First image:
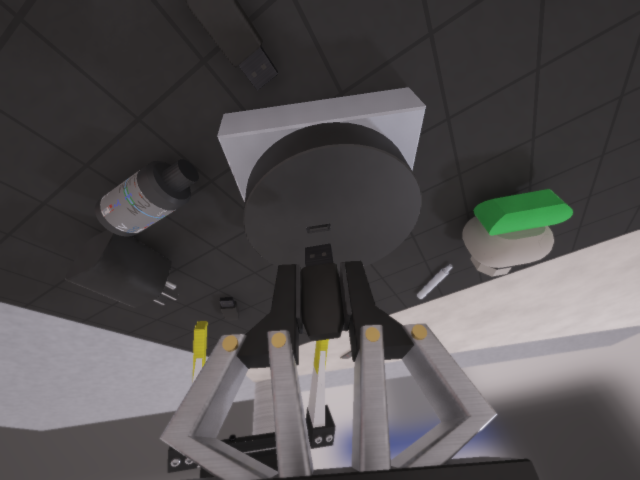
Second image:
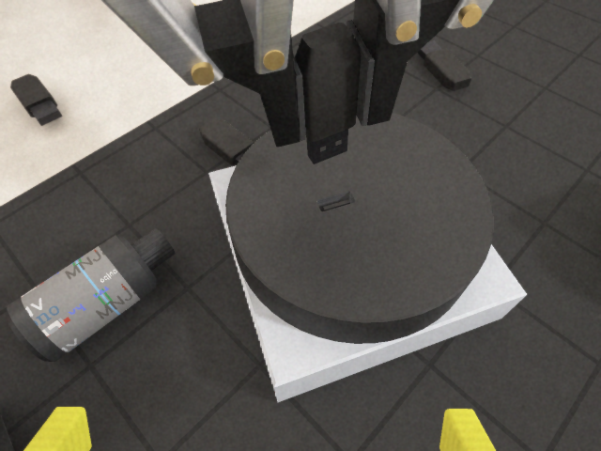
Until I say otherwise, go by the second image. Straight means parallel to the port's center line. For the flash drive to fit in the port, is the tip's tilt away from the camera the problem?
Yes
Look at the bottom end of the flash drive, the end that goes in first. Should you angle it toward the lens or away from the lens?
toward
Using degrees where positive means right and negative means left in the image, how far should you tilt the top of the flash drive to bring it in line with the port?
3°
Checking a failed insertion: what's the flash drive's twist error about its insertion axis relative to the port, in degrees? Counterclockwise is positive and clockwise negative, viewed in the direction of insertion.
6°
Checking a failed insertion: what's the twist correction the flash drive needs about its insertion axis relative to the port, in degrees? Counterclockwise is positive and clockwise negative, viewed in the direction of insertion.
-6°
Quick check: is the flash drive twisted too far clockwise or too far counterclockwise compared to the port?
counterclockwise
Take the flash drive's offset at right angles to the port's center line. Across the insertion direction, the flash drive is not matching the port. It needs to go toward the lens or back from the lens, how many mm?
Toward the lens, 4.9 mm.
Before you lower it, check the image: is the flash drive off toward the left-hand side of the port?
Yes
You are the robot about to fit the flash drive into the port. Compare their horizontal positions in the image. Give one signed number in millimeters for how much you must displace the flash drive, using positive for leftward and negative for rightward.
-4.2 mm
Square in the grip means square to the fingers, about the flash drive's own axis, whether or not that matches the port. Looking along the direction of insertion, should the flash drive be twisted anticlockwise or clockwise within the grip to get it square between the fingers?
clockwise
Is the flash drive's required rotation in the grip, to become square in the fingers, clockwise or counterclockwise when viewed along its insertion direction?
Clockwise
